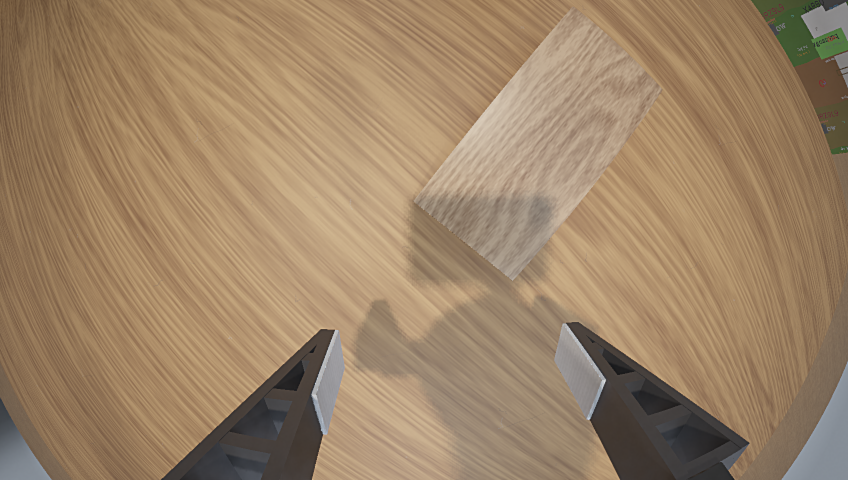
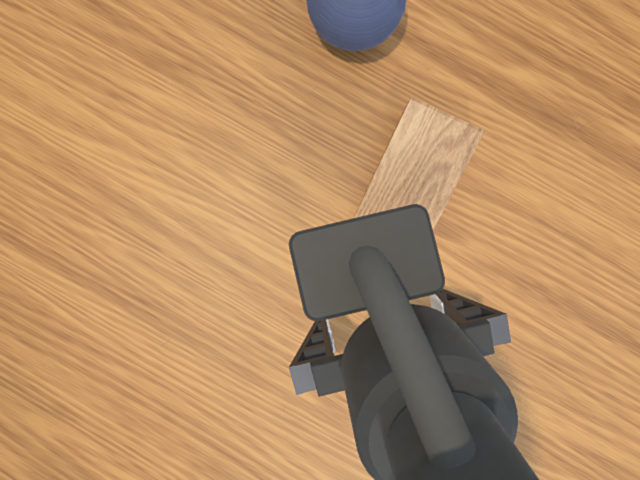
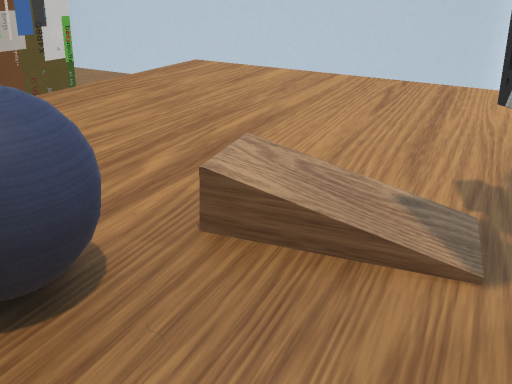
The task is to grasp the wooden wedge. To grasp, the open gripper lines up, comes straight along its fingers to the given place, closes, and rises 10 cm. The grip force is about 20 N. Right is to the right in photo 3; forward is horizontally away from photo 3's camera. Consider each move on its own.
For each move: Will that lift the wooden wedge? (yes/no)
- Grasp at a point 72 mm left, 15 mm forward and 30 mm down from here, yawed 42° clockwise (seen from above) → no
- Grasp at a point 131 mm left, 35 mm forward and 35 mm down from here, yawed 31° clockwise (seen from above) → yes
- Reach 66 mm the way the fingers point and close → no
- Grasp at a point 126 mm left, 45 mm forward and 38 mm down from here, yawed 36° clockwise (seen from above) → no
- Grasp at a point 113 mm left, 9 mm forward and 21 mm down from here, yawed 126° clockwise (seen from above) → no
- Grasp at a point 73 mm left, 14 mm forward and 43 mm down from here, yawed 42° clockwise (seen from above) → yes
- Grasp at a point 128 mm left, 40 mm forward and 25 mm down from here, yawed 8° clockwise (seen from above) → no
